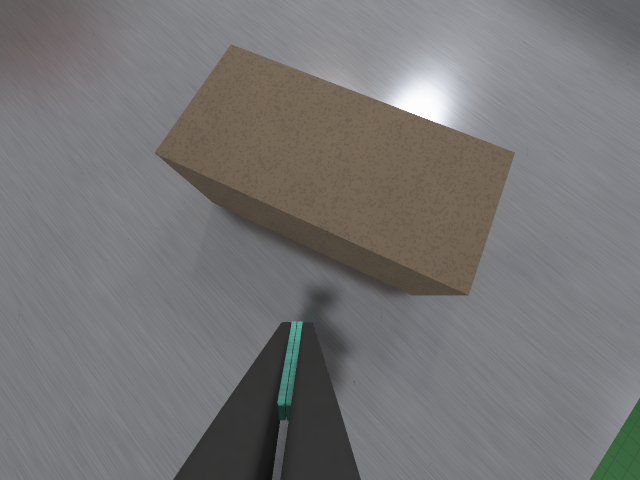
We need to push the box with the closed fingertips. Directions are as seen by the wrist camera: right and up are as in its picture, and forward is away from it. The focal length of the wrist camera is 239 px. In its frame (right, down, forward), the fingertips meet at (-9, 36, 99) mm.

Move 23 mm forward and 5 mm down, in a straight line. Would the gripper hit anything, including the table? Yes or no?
No

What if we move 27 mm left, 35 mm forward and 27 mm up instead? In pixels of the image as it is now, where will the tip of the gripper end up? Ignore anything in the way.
(255, 256)

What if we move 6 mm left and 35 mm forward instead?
(292, 304)

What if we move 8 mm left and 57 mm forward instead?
(294, 296)

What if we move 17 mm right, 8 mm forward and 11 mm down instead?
(337, 346)

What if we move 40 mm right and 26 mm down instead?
(394, 389)

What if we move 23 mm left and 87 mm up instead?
(241, 118)

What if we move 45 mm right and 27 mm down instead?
(404, 392)
